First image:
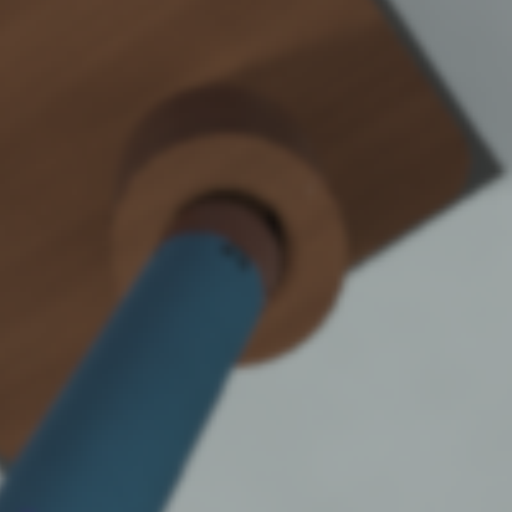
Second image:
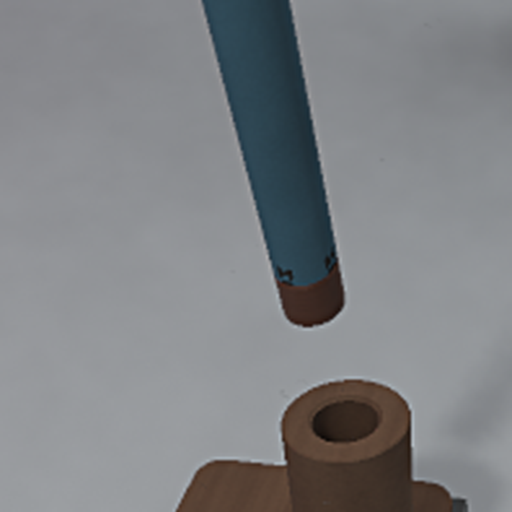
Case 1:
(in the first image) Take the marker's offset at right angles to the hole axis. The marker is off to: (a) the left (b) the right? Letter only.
a
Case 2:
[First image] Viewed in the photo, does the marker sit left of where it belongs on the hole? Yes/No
Yes
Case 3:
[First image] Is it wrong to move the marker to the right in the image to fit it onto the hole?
No
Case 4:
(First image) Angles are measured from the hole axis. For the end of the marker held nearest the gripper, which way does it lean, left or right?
left
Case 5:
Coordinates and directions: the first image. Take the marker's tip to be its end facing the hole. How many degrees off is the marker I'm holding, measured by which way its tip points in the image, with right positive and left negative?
11°
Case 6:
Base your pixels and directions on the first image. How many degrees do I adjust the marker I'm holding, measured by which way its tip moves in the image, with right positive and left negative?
-11°
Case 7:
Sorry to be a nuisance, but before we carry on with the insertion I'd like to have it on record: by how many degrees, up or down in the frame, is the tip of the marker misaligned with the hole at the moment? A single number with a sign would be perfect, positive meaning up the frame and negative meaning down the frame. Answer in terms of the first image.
+6°
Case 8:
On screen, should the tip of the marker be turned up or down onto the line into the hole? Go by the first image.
down
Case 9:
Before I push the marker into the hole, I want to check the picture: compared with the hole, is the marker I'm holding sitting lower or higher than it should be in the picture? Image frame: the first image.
higher
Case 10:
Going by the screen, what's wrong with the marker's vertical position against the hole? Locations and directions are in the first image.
It's high
